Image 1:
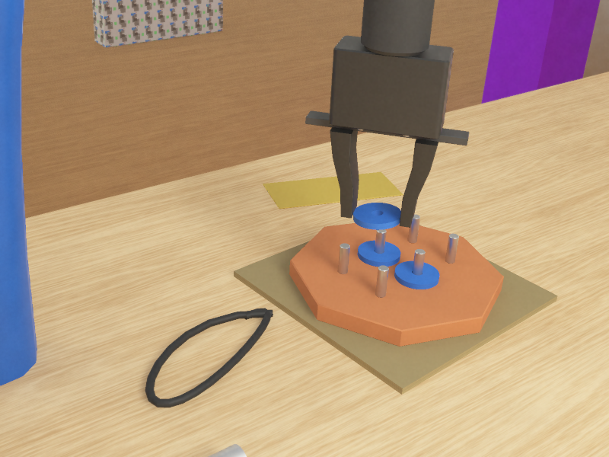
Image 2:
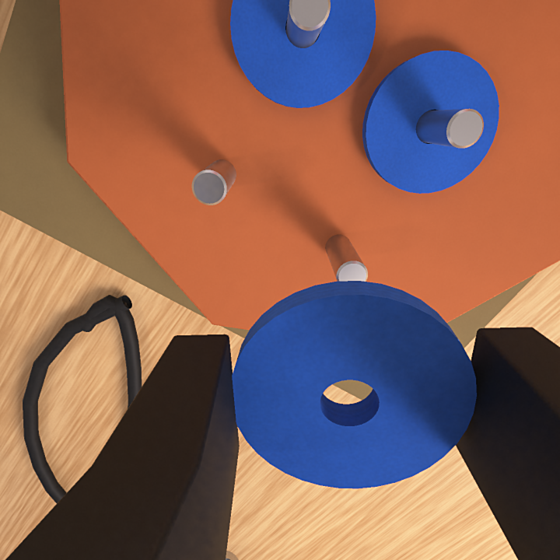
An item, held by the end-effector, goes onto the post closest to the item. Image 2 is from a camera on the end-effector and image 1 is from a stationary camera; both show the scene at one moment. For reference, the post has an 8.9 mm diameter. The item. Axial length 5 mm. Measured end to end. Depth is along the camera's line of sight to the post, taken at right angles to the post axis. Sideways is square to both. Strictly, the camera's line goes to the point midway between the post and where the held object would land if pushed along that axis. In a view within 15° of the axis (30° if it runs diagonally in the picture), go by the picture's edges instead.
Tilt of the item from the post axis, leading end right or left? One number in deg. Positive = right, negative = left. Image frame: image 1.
4.8

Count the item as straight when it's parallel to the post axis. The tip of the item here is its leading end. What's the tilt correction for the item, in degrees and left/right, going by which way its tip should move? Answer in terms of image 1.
4.8° left
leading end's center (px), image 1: (377, 218)
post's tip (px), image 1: (383, 267)
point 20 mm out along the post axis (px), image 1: (386, 246)
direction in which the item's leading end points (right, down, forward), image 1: [0.03, 0.89, 0.45]
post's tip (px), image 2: (352, 276)
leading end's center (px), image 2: (346, 382)
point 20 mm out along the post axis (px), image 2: (368, 310)
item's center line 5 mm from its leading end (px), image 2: (349, 402)
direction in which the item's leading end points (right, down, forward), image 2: [0.07, -0.39, 0.92]
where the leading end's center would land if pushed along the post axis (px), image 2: (318, 280)
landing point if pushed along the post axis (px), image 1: (372, 266)

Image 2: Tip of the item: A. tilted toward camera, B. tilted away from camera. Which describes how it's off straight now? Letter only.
B
